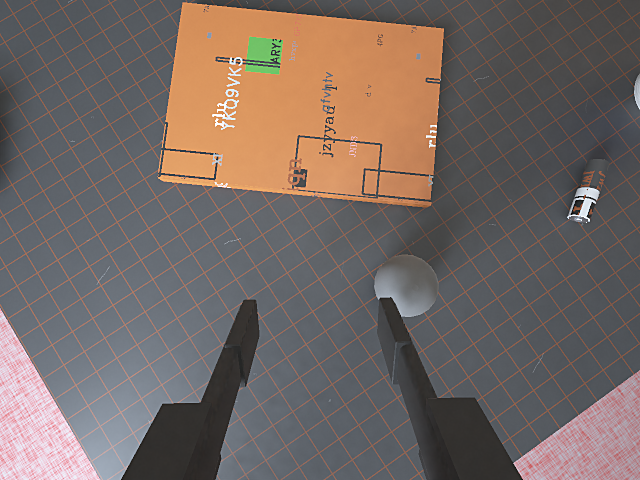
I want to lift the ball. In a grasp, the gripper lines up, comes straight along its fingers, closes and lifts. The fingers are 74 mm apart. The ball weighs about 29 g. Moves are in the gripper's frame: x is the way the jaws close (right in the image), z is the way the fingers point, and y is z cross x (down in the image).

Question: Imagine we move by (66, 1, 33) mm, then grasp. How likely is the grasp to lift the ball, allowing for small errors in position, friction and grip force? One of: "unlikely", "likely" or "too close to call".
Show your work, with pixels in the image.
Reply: Open fingertips: (357, 291) and (459, 289)
Their height above the table: 26 mm
Way in: clear.
The fingers overlap it by 18 mm from their tips.
Width at the pads: 42 mm
Once gripped, the pads press on it about 10° from head-on.
Weight: about 29 g
Center of mass: (405, 285)
The pads can hold that.
Answer: likely

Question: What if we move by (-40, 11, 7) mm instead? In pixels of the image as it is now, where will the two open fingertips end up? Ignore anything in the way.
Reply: (199, 326) and (313, 324)

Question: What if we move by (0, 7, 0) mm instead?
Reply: (259, 327) and (377, 325)
